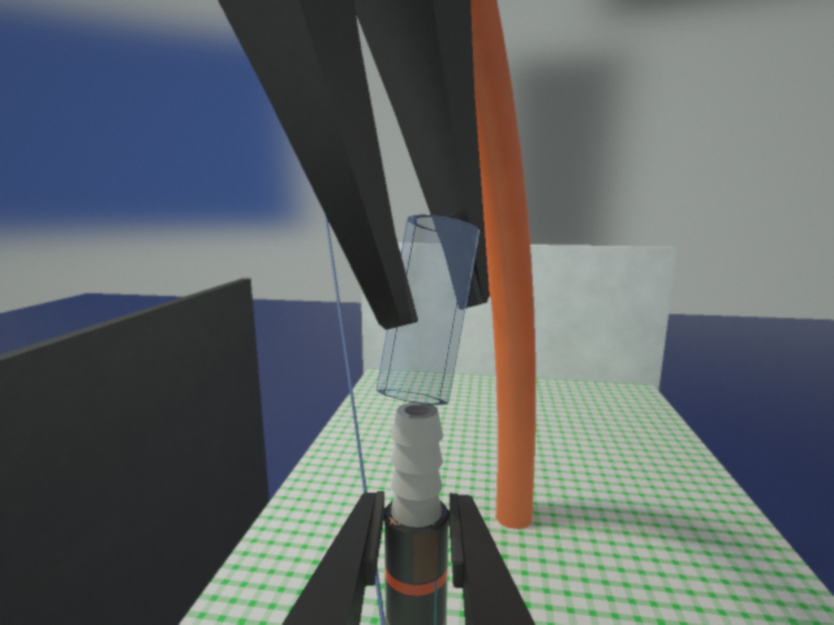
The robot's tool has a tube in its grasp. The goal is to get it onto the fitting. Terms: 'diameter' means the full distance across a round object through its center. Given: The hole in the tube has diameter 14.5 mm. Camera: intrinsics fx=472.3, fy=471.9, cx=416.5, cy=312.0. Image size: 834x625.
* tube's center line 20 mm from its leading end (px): (425, 320)
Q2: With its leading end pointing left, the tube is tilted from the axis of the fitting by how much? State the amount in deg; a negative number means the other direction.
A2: 10
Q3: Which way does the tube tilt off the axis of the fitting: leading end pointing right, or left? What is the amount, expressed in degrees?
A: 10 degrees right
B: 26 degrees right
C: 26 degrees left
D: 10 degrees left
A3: D
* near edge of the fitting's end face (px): (417, 418)
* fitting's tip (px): (417, 410)
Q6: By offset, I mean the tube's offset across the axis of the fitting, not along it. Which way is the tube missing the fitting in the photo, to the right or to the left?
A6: It's missing it to the left.
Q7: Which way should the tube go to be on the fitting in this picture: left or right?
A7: right
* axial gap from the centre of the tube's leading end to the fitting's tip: 4.4 mm
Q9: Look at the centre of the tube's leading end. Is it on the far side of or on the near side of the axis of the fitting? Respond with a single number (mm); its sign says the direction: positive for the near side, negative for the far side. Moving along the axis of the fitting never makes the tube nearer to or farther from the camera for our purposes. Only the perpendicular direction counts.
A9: 1.7
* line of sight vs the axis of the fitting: 66 degrees
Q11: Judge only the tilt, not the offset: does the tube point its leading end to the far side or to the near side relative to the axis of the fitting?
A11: near side
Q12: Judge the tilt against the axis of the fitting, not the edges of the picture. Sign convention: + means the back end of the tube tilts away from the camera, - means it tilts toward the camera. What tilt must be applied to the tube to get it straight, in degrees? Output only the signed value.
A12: -14
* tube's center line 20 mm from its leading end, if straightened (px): (412, 321)
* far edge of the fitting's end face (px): (417, 401)
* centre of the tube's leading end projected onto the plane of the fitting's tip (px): (412, 412)
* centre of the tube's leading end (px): (412, 396)
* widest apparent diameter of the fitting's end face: 41 px
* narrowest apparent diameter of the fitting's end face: 17 px
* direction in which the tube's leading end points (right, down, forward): [-0.18, 0.98, -0.04]
